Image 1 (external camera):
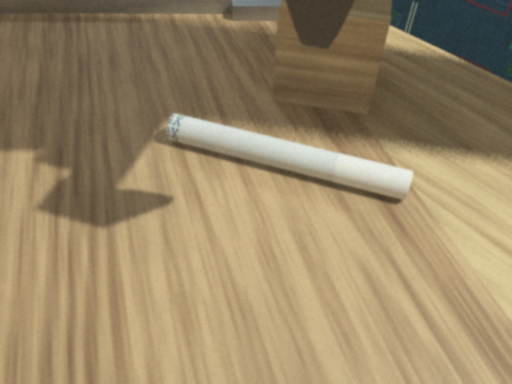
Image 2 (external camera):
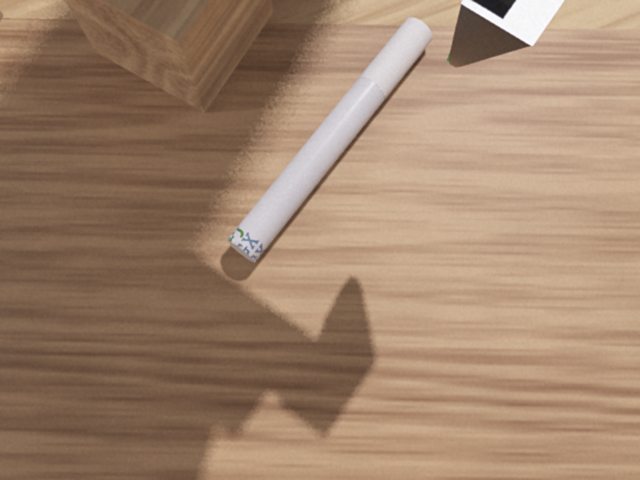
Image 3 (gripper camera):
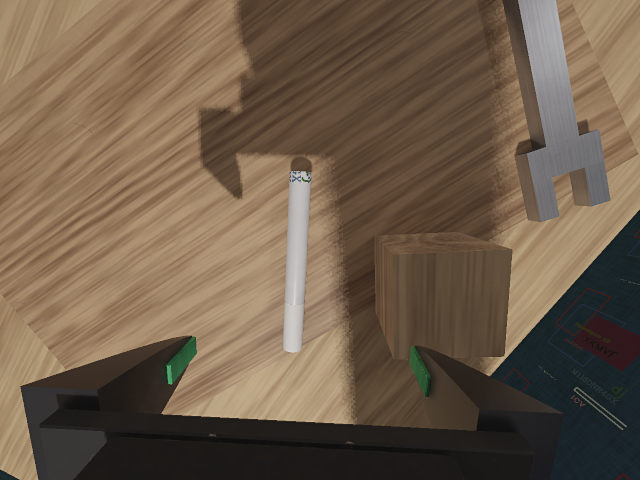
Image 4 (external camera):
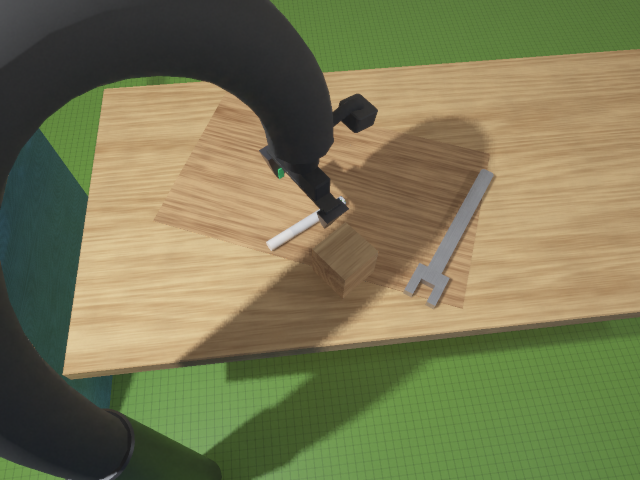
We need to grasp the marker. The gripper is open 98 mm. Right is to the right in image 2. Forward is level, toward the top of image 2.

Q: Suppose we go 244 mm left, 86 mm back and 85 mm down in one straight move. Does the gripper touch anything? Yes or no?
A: No
